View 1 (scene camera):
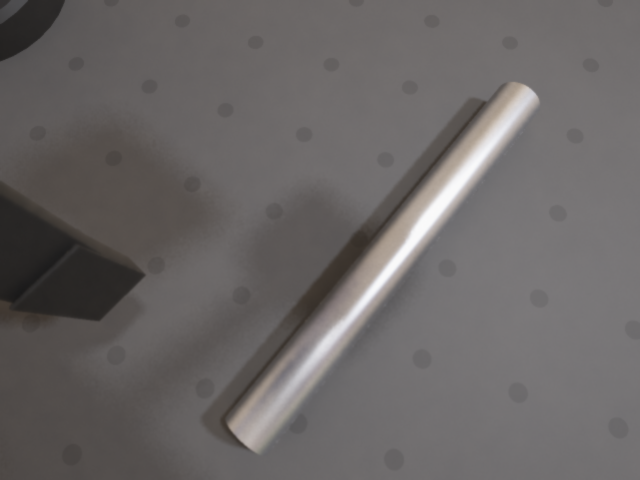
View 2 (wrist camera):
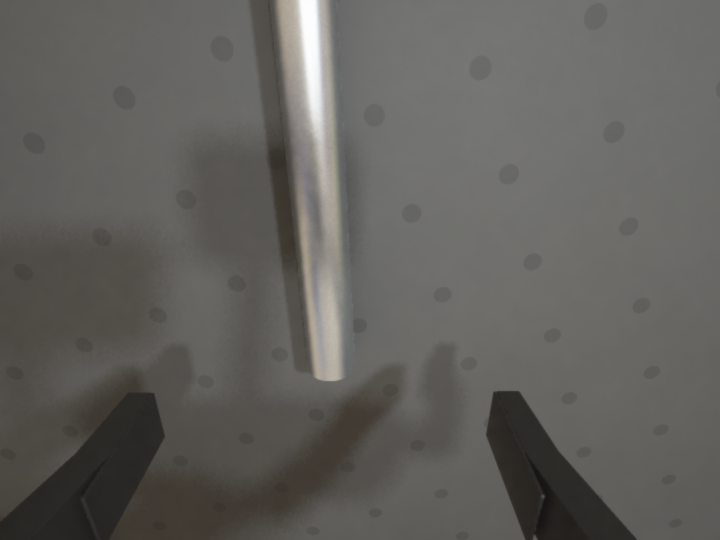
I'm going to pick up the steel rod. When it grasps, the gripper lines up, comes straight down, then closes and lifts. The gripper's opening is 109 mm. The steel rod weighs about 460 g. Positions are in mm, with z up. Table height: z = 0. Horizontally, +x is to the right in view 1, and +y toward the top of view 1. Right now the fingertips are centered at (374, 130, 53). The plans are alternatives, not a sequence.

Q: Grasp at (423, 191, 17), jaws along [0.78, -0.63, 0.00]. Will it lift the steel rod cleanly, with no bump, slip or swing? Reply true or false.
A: false

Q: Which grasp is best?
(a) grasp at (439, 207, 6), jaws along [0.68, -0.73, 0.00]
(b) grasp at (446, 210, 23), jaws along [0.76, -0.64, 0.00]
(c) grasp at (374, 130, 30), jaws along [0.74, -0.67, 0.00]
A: (a)

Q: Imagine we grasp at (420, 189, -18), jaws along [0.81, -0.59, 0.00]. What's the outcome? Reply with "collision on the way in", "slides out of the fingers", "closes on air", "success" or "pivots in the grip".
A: collision on the way in

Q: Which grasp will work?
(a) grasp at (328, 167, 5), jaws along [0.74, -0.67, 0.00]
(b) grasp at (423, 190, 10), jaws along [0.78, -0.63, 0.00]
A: (b)

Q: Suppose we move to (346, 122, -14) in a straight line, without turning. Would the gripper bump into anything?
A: Yes

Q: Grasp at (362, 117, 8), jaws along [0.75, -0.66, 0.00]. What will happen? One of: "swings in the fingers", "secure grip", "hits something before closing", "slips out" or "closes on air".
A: swings in the fingers

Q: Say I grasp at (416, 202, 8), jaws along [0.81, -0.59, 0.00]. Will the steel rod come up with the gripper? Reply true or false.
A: true

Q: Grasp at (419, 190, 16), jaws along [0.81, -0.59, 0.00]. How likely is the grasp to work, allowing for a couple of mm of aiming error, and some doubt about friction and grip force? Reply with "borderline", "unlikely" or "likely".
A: borderline

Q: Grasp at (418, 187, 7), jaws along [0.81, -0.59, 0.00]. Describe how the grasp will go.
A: It's held firmly, and lifts cleanly.
